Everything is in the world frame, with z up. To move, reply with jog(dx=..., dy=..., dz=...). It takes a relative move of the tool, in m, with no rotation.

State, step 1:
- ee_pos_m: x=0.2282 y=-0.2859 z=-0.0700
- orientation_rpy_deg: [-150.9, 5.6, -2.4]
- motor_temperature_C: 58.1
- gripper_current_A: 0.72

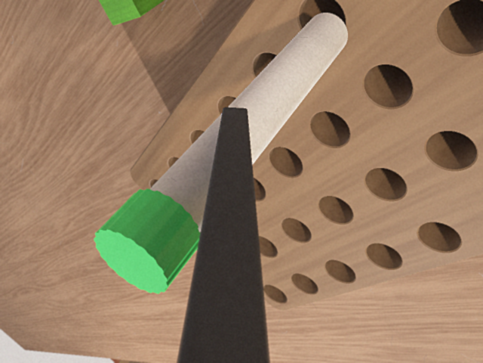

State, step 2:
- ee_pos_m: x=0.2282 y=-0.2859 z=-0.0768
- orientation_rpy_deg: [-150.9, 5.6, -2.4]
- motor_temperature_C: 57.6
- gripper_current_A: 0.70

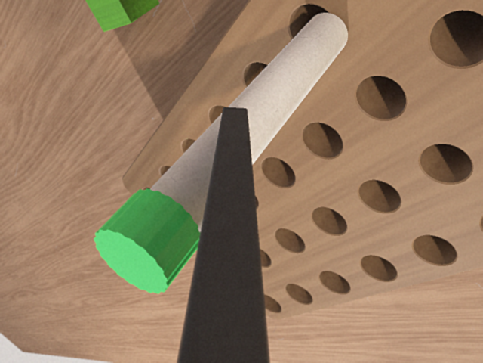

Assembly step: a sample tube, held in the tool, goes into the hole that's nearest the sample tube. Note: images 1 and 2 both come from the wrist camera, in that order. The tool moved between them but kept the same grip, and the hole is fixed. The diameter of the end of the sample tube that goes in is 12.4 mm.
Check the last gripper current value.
0.70 A
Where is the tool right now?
x=0.2282 y=-0.2859 z=-0.0768
